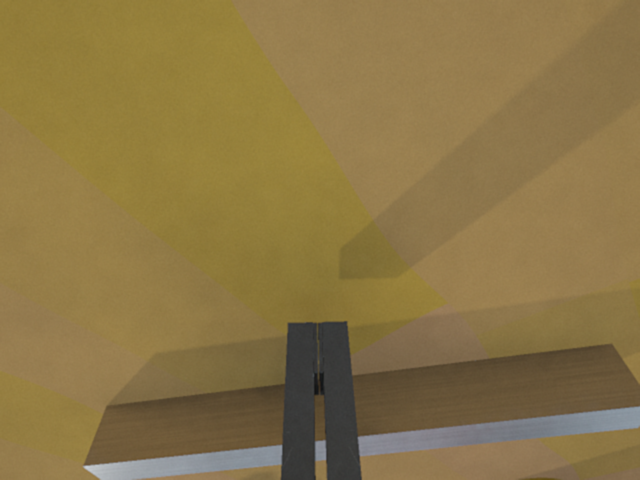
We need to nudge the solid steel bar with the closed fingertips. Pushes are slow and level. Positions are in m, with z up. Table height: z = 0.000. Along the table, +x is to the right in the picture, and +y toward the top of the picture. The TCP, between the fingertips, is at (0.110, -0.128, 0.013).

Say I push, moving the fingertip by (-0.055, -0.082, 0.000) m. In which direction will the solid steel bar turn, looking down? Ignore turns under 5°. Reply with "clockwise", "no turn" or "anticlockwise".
anticlockwise

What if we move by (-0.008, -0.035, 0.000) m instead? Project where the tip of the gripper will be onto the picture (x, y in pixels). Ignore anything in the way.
(298, 388)

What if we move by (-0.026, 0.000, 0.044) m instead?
(220, 475)
